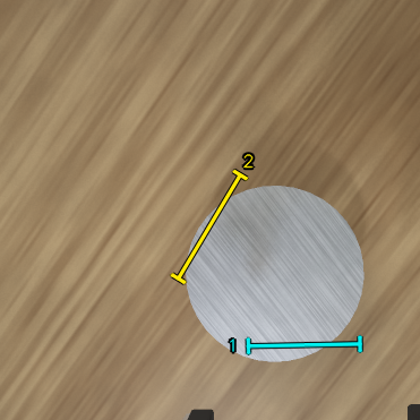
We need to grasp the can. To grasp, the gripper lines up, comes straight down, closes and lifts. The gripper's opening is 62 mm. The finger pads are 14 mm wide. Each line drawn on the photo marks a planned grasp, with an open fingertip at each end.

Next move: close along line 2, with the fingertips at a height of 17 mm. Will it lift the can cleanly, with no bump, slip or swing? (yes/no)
no
